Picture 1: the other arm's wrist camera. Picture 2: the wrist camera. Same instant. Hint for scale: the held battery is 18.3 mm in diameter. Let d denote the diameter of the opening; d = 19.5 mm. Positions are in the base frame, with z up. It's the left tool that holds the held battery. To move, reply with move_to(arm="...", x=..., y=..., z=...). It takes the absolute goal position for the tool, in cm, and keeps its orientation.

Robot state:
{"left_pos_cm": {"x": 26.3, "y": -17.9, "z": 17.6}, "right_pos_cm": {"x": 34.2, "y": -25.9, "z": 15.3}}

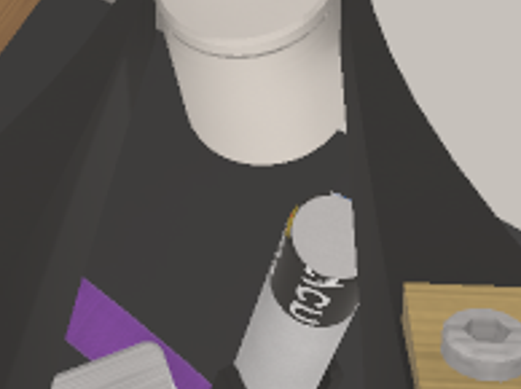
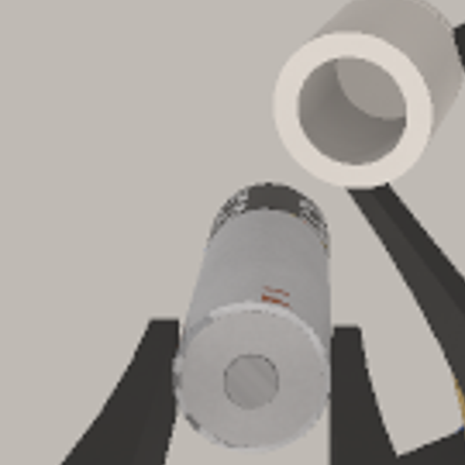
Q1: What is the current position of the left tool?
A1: {"x": 26.3, "y": -17.9, "z": 17.6}
